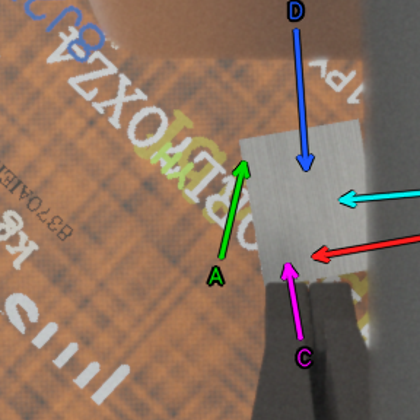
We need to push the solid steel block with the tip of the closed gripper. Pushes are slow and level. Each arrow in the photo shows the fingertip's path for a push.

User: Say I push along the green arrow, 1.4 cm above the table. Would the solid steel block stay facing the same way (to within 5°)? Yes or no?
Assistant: No
